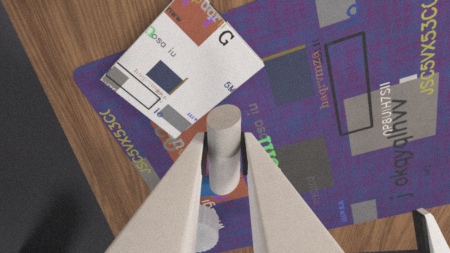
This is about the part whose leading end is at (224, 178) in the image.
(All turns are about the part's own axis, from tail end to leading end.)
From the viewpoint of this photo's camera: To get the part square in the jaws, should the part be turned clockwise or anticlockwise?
Anticlockwise
